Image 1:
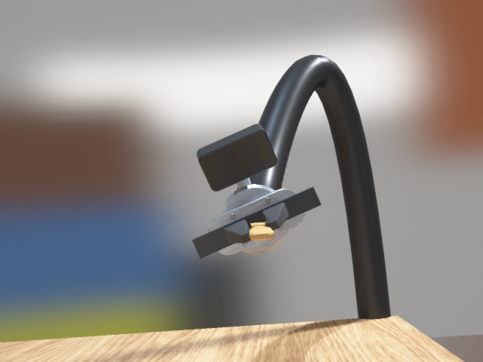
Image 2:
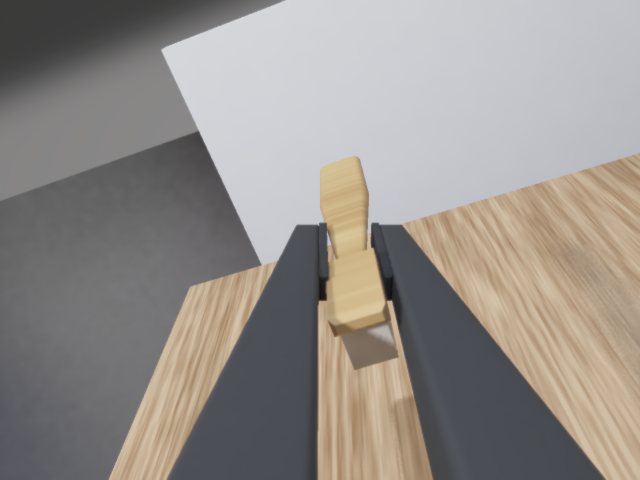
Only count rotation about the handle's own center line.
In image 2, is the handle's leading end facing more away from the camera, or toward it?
away

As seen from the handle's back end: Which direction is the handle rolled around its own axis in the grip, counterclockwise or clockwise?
counterclockwise
